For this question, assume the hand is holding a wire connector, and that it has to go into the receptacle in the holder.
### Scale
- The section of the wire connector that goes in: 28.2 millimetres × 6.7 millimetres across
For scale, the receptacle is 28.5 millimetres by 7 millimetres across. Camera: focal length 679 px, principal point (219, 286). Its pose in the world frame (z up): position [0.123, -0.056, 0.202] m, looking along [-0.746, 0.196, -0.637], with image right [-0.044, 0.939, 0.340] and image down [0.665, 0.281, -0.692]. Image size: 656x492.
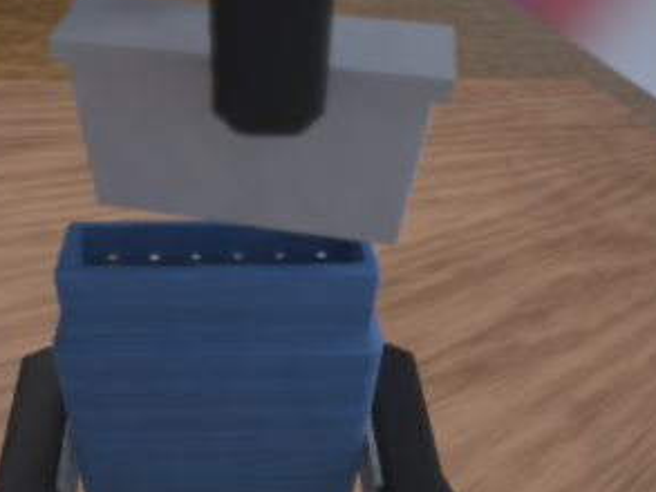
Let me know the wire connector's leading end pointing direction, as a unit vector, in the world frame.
[-0.15, 0.35, -0.93]
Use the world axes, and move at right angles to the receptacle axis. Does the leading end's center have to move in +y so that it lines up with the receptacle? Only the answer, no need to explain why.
no
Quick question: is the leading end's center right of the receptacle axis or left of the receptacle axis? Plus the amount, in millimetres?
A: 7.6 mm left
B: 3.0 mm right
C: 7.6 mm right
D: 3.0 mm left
B
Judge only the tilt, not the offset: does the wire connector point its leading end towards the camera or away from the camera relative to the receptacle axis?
away
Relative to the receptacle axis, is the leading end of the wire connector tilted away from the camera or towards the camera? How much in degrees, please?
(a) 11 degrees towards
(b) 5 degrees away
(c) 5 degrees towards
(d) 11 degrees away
d
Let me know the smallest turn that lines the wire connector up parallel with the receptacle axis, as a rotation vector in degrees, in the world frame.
[0, -11, -4]
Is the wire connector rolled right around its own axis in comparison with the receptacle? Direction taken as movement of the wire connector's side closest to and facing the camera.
no
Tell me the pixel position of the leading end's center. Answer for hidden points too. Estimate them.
(248, 202)
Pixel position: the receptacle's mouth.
(216, 244)
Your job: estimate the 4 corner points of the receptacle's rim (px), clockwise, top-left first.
(78, 225), (354, 223), (367, 263), (67, 266)
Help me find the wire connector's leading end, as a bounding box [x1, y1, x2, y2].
[95, 161, 401, 248]
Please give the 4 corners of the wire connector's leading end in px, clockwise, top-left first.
(116, 161), (401, 197), (397, 248), (95, 206)
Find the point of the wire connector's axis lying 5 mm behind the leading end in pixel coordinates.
(249, 161)
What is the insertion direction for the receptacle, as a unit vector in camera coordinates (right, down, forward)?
[0.01, 0.78, 0.63]
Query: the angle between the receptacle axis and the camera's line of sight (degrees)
55 degrees
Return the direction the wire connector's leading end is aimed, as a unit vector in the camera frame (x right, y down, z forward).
[0.02, 0.64, 0.77]
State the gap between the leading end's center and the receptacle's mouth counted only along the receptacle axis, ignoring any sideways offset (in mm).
4.8 mm
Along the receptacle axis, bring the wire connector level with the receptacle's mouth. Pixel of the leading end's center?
(247, 243)
